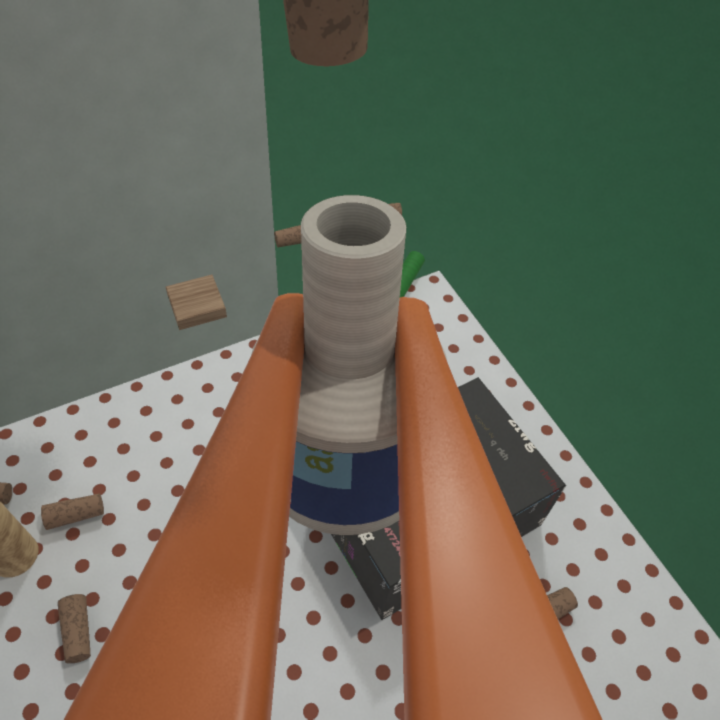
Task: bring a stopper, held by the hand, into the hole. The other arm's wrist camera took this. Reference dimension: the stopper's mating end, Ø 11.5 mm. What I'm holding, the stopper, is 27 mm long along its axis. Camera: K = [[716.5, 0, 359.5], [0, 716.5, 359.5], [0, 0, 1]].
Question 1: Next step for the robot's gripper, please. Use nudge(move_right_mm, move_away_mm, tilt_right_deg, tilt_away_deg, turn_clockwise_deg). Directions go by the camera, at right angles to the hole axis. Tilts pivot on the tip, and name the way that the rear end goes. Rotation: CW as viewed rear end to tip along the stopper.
nudge(4.0, -2.7, 3, 2, 0)
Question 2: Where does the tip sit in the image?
(328, 47)
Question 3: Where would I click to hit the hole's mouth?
(353, 223)
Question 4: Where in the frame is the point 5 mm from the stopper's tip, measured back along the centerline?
(326, 9)
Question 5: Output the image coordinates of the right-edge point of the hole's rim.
(390, 224)
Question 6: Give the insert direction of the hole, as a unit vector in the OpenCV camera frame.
[-0.03, 0.69, 0.72]
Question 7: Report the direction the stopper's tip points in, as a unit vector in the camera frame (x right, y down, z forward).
[0.02, 0.66, 0.75]
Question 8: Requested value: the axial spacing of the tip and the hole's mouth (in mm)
26.5
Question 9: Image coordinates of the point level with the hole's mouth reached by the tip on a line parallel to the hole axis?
(328, 213)
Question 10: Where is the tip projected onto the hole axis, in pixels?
(359, 57)
